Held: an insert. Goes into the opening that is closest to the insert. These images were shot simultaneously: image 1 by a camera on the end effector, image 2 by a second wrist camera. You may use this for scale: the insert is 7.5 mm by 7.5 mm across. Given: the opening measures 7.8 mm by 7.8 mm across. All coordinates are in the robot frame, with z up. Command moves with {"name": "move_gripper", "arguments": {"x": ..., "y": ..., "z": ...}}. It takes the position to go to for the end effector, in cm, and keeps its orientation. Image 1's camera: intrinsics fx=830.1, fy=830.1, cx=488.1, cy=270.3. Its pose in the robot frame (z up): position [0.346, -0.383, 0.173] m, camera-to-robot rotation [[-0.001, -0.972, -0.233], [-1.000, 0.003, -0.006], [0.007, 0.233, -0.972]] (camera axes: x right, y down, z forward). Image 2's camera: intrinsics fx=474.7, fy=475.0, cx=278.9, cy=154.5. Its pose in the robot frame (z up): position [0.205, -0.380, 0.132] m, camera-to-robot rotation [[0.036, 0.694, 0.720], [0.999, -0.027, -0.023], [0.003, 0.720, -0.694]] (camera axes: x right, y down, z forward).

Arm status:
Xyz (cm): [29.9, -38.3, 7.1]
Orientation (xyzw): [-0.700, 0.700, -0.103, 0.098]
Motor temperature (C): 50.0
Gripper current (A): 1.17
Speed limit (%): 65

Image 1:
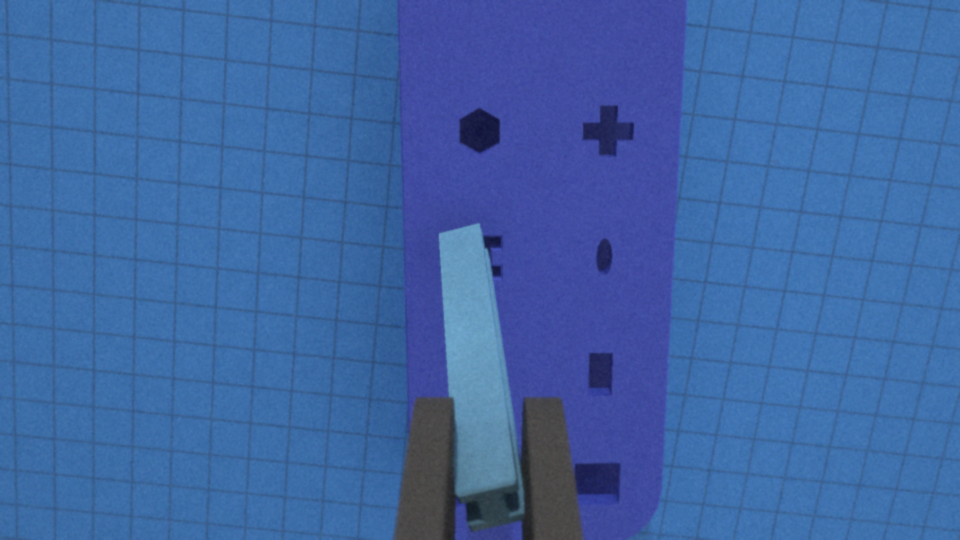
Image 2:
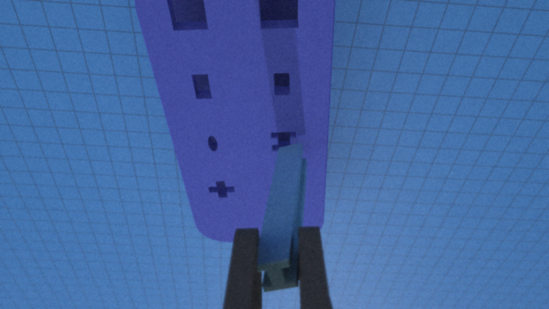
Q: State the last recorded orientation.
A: [-0.700, 0.700, -0.103, 0.098]
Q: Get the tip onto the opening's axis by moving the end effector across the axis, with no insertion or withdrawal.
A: {"name": "move_gripper", "arguments": {"x": 29.6, "y": -38.6, "z": 7.1}}
